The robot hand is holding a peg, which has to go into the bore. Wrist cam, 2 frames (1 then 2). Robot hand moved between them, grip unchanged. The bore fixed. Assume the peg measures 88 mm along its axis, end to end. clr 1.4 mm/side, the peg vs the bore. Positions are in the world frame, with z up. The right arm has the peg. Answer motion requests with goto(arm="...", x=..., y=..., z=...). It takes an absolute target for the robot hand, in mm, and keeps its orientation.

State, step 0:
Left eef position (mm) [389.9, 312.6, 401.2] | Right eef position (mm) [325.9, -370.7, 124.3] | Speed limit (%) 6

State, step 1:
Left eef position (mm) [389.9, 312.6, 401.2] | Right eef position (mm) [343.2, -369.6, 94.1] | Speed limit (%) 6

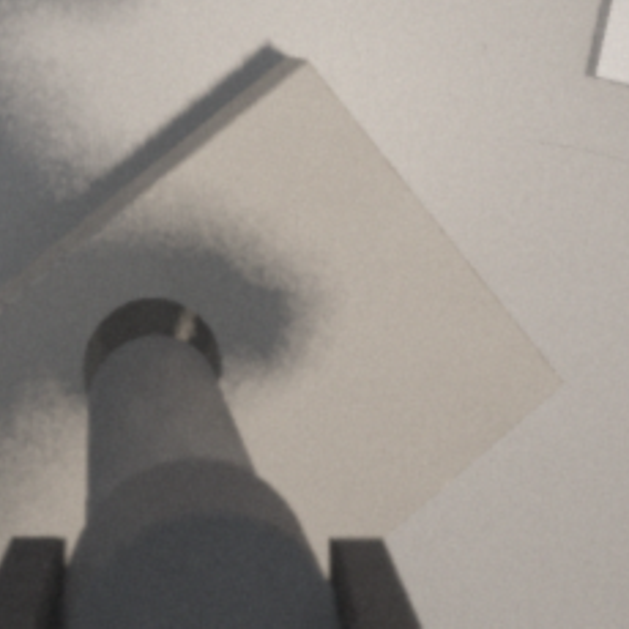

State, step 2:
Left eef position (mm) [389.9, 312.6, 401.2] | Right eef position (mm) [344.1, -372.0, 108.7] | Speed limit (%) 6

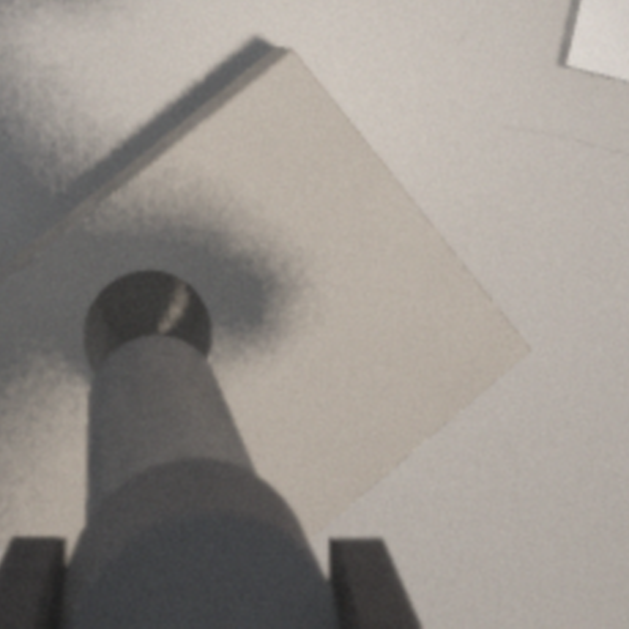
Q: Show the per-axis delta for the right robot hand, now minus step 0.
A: [18.2, -1.3, -15.6]

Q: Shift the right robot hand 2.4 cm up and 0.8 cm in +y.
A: goto(arm="right", x=344.1, y=-364.0, z=132.7)
